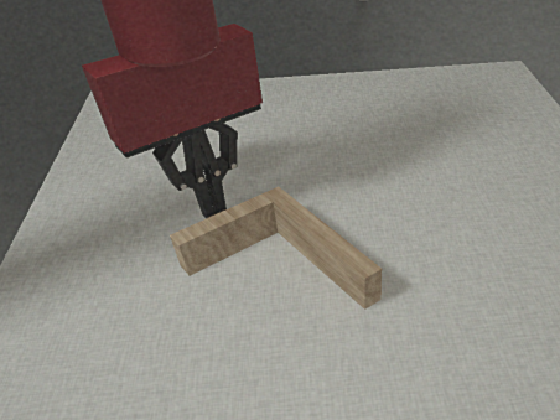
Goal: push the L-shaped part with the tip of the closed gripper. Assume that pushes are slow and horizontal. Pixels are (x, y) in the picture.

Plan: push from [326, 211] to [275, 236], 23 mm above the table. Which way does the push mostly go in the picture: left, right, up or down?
left

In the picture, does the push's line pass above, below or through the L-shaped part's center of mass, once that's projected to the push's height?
Through it

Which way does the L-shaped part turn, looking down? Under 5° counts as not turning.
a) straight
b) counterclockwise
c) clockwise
a
